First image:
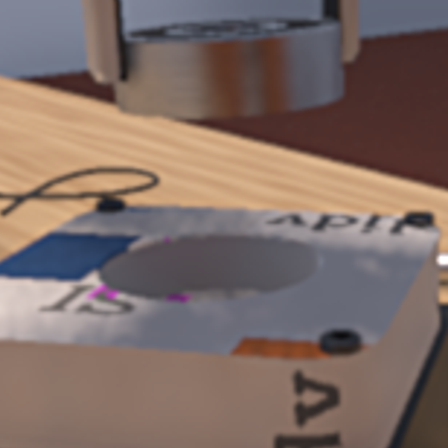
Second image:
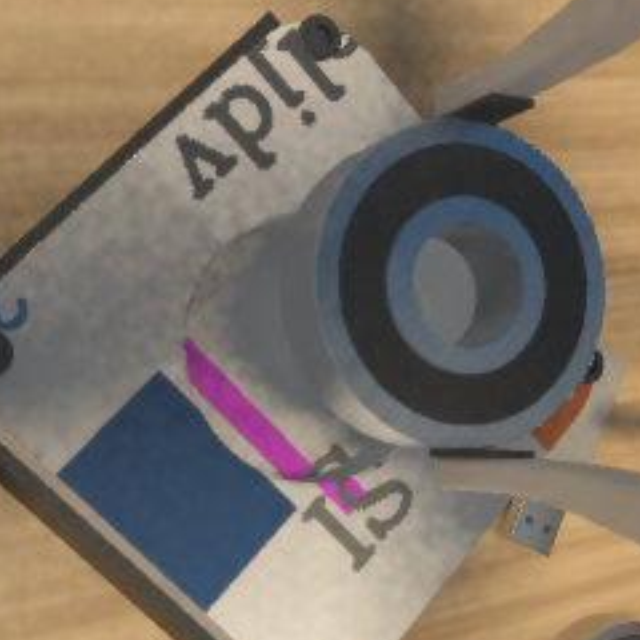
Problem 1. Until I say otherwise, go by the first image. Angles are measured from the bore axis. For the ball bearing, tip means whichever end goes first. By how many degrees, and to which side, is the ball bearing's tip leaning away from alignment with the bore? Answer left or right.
2 degrees, right
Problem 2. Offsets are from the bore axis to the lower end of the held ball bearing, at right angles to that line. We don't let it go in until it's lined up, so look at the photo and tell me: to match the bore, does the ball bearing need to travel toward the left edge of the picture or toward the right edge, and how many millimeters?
Toward the left edge, 6.0 mm
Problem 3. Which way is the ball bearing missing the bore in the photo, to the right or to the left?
It's missing it to the right.
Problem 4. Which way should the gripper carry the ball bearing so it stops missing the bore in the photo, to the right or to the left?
It should carry it to the left.
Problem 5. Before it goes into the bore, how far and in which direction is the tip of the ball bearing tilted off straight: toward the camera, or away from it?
2° toward the camera
